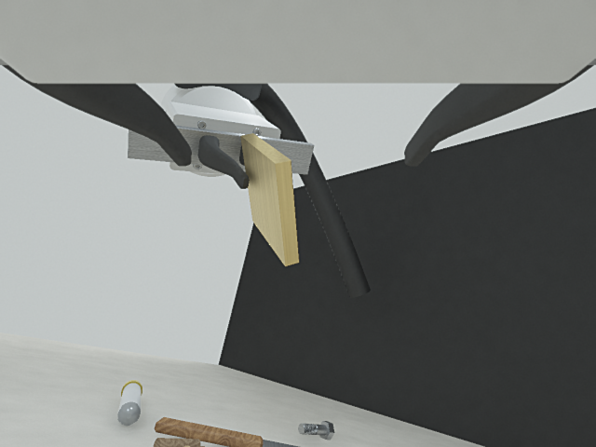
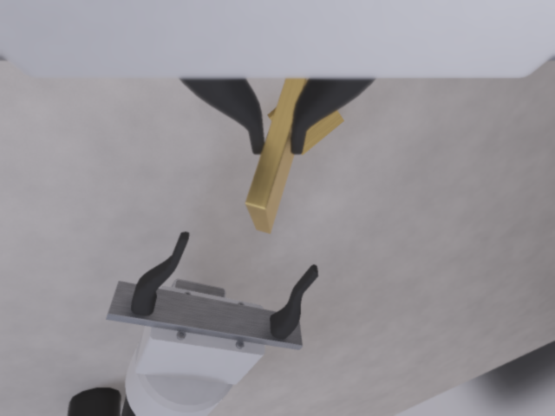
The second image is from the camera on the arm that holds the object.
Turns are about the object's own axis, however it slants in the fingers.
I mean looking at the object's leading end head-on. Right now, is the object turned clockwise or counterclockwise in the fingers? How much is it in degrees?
counterclockwise, 16°
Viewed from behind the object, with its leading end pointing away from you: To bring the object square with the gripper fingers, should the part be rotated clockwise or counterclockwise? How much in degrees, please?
counterclockwise, 16°
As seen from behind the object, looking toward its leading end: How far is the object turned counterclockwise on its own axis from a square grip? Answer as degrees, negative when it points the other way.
-16
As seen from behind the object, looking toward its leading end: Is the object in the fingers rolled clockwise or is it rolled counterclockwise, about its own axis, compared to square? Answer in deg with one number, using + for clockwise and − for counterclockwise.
16
